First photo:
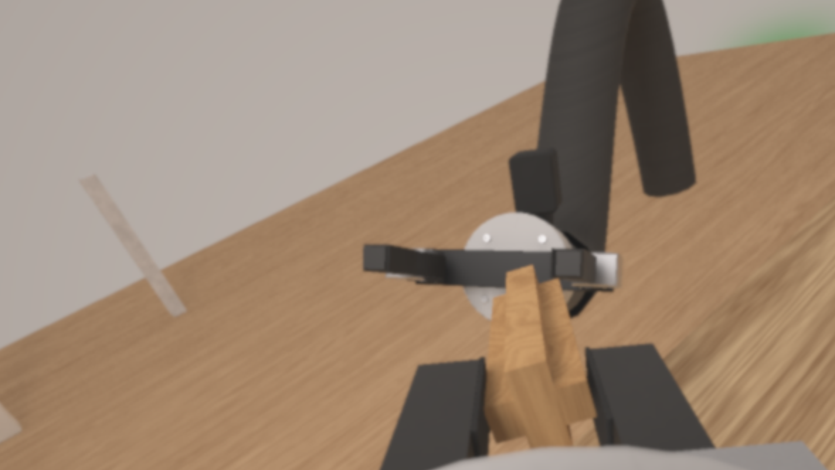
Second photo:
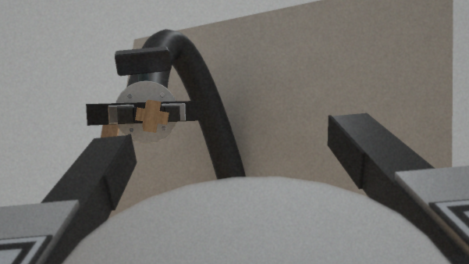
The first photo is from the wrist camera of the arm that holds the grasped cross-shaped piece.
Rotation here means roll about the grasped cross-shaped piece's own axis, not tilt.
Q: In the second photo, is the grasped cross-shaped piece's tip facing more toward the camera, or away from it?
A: toward
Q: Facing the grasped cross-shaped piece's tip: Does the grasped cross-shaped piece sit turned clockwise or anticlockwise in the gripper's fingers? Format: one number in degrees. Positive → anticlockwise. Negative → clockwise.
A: -11
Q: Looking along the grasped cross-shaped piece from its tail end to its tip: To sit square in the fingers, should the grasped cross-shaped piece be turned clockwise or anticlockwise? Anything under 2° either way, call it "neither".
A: clockwise
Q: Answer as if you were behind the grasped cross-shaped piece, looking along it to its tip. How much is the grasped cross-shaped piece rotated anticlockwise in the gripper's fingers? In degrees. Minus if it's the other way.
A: 11
